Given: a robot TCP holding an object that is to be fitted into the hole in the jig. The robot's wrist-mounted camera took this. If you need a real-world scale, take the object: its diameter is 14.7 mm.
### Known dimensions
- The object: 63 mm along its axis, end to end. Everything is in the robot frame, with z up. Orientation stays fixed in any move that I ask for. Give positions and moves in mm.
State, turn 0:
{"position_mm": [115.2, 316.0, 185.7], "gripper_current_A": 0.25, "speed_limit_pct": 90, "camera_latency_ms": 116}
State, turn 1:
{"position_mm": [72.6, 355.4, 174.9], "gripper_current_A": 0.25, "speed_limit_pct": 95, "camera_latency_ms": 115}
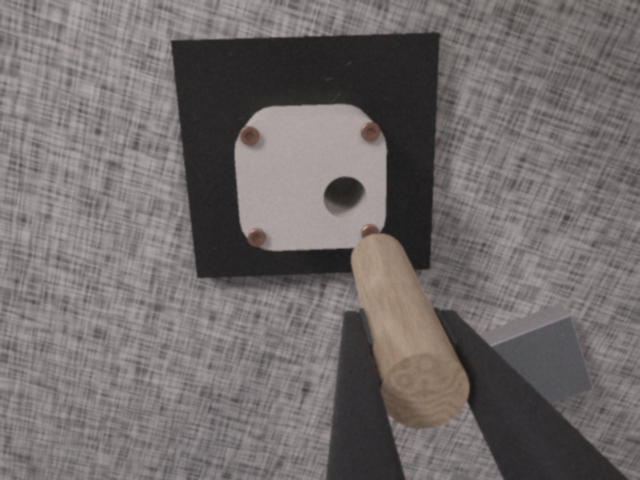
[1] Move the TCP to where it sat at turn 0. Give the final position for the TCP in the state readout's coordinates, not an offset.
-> [115.2, 316.0, 185.7]

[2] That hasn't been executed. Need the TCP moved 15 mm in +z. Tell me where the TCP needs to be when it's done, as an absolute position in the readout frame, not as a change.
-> [72.6, 355.4, 189.9]
